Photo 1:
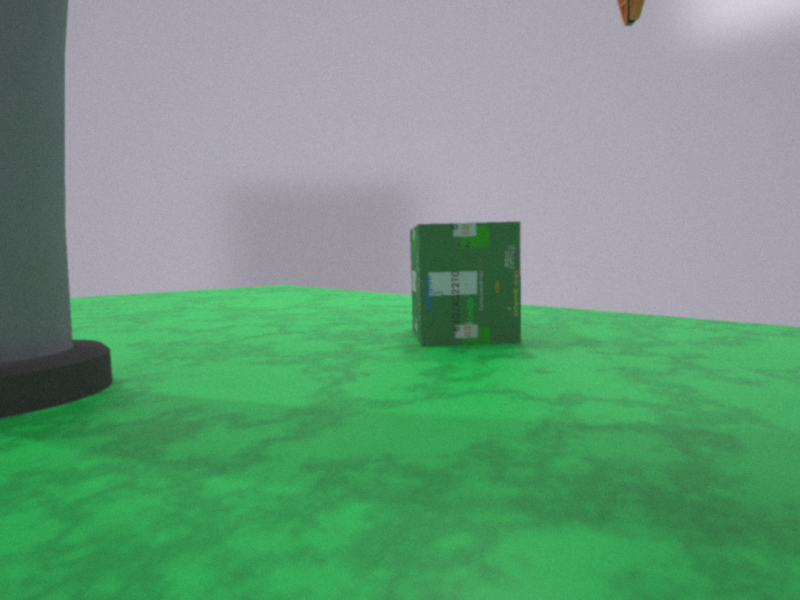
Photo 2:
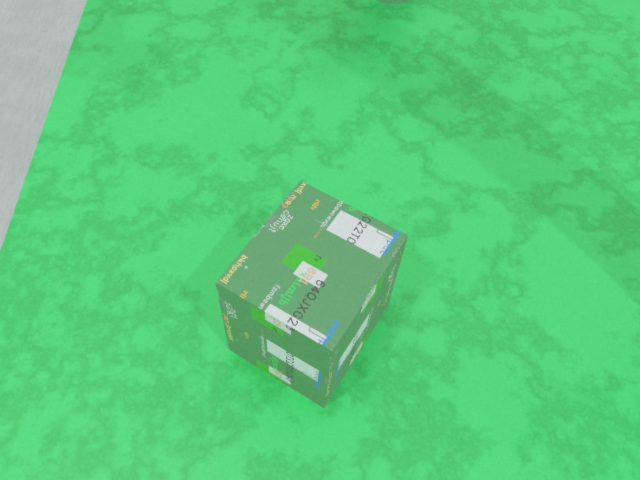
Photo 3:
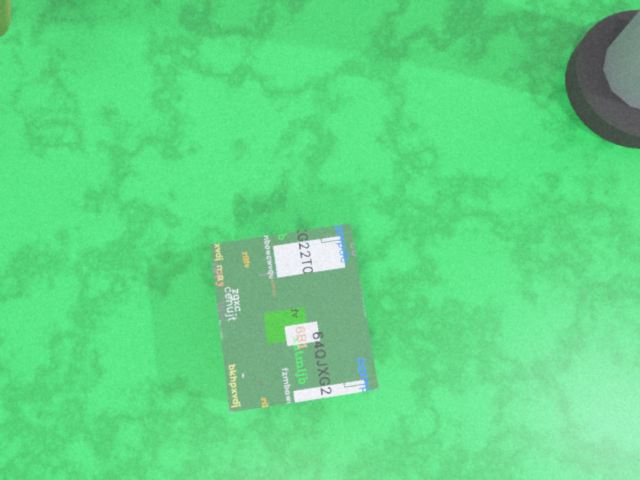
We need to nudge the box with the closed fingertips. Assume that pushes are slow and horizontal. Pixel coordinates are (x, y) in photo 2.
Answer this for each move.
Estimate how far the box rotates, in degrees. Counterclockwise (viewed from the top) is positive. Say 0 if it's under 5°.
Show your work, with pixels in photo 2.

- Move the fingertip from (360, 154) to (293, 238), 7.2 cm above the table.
Center of mass: (312, 296)
Looking along the push, its line passes 1.9 cm right of the center of mass.
Pushing on the right turns it counterclockwise.
Answer: 23
